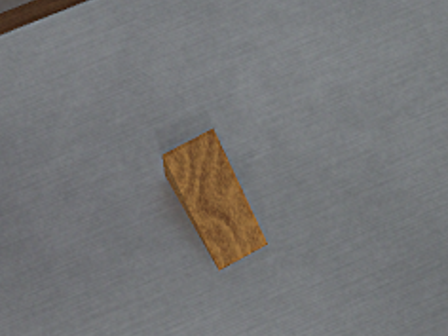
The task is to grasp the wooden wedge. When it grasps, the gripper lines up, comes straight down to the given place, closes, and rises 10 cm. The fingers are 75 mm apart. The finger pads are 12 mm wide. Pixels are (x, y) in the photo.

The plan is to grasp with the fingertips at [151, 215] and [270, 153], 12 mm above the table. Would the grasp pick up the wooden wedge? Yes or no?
Yes
